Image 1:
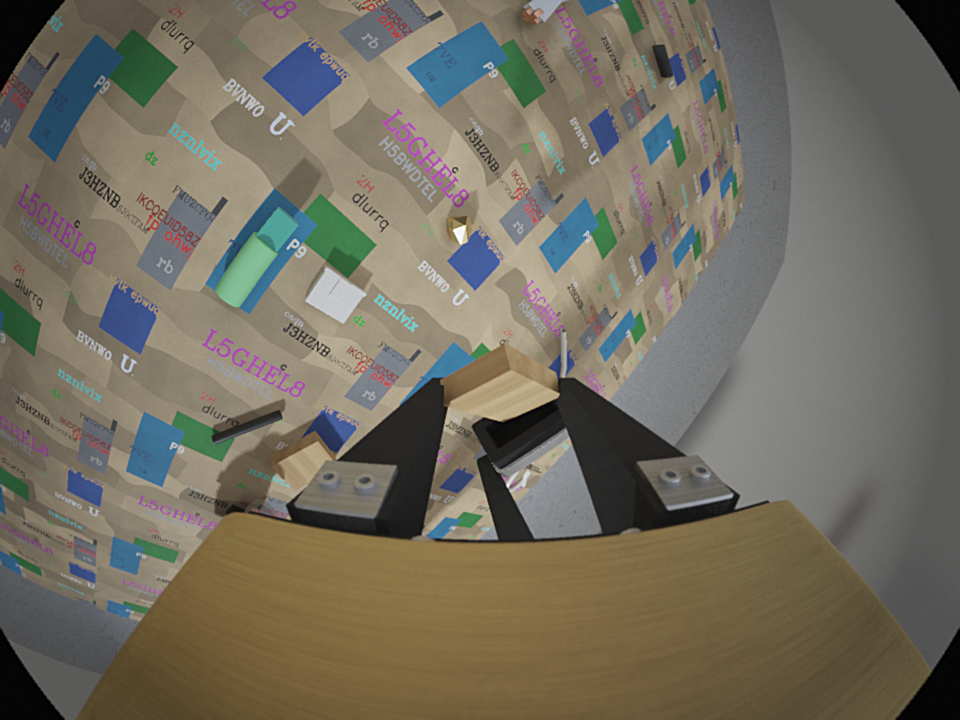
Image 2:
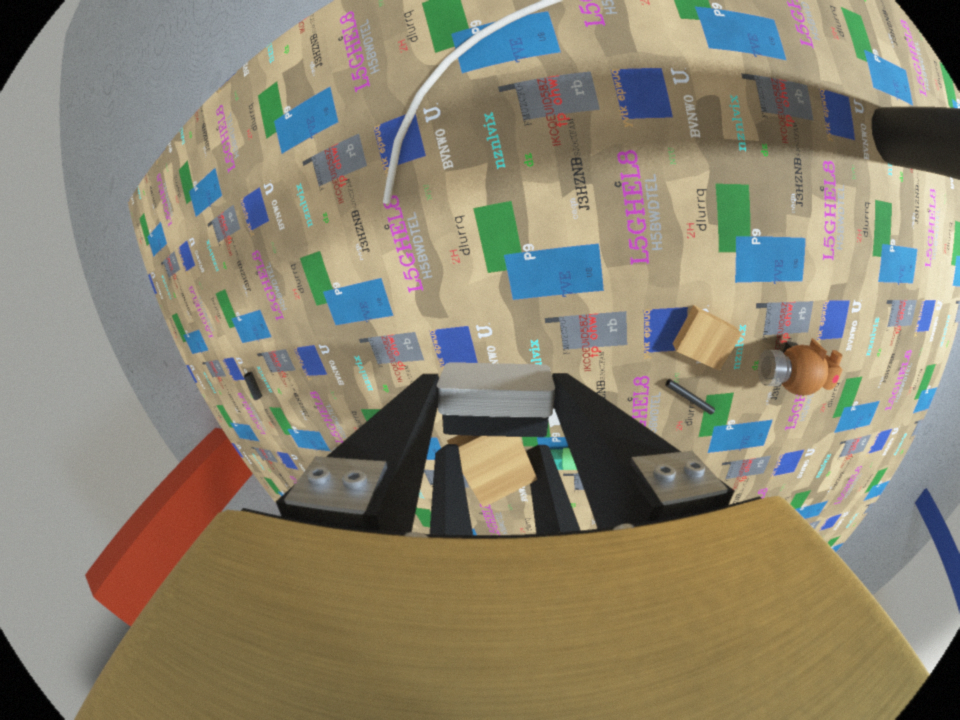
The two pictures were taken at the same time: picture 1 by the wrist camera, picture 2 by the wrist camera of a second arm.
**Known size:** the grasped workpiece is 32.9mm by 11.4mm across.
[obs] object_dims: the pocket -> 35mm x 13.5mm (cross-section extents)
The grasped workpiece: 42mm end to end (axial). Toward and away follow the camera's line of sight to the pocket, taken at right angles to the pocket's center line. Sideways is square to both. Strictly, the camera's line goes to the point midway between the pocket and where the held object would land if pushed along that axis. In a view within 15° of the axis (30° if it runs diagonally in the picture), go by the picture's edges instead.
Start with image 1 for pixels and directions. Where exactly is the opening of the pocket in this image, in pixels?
(521, 418)
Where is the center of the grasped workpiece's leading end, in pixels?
(529, 398)
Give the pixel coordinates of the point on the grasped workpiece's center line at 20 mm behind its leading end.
(505, 388)
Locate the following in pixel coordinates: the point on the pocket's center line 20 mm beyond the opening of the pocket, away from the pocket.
(510, 401)
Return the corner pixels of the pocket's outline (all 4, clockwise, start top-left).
(484, 427), (544, 388), (559, 408), (497, 449)
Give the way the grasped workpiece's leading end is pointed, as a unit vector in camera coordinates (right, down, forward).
[0.62, 0.29, 0.73]
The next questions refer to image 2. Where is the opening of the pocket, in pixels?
(495, 421)
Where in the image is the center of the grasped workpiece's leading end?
(478, 430)
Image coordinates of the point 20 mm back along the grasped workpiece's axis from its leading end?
(493, 460)
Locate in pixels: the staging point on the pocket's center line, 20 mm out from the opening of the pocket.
(494, 455)
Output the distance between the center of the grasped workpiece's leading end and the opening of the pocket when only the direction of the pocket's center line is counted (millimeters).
7
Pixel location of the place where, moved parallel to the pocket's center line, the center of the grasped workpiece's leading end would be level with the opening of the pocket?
(478, 418)
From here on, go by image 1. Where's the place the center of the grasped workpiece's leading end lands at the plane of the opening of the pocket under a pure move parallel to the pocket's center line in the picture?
(532, 404)
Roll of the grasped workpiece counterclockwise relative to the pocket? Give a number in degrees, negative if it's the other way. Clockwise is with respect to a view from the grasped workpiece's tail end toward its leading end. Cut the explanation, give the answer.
-20
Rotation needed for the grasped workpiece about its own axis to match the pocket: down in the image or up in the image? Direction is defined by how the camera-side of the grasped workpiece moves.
Up
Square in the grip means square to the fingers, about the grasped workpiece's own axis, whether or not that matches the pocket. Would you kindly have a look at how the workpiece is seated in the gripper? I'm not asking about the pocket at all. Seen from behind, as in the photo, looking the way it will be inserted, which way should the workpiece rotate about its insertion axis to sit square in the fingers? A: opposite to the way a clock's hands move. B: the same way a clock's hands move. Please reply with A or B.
B
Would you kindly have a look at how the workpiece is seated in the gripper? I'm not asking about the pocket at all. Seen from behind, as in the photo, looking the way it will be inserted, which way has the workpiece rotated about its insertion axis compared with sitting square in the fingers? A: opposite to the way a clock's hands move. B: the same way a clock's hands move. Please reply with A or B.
A
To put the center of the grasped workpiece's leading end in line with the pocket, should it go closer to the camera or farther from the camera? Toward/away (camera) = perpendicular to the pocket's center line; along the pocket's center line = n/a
Closer
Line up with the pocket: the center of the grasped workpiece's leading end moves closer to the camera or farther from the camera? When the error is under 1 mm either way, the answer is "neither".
Closer
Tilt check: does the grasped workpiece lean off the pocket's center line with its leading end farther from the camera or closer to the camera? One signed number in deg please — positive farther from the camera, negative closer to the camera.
1
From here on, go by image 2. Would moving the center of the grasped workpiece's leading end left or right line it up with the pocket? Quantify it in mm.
8 mm right
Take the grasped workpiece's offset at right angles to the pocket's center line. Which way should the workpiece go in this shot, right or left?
It should go right.
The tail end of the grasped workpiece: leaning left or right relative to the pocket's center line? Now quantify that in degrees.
22 degrees right
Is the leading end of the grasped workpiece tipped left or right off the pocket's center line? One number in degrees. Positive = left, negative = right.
22
